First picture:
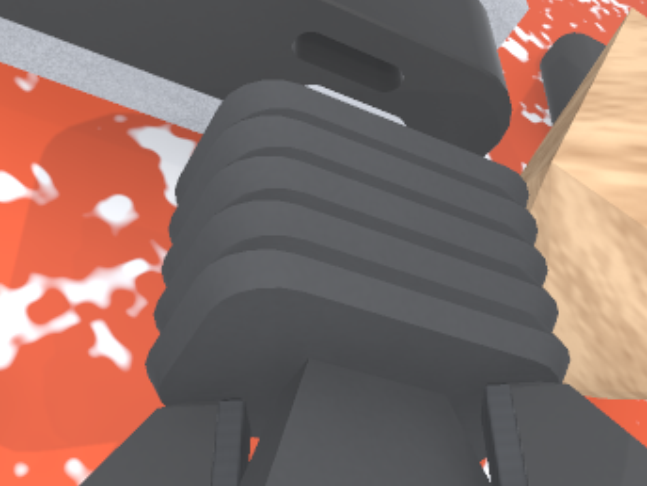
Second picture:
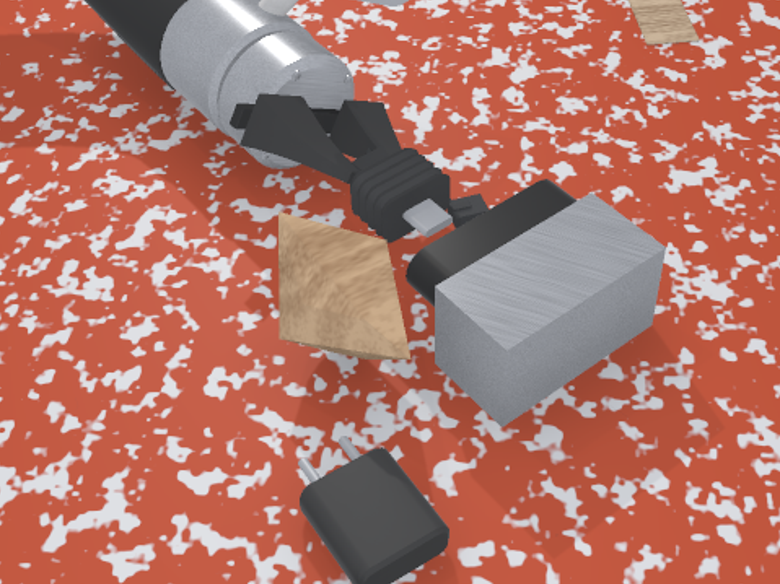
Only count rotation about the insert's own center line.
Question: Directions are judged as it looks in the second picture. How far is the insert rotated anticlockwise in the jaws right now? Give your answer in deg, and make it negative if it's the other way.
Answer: 30
